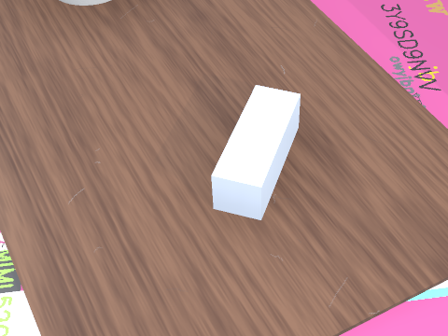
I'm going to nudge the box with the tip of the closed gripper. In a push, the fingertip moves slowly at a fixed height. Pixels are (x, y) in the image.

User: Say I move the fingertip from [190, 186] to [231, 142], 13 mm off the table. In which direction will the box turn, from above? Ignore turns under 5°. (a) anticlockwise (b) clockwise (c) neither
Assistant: c
